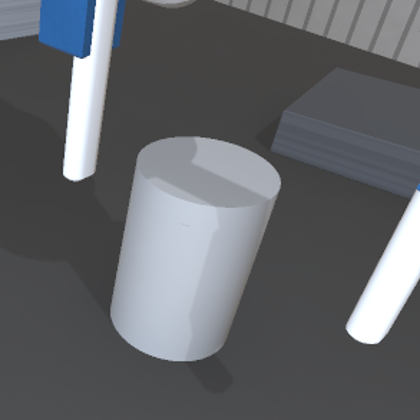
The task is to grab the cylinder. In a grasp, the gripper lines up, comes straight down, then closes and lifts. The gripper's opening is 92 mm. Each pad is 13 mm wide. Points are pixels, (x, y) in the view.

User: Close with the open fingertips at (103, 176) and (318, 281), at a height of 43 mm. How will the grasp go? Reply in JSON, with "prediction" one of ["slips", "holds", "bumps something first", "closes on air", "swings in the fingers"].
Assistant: {"prediction": "holds"}
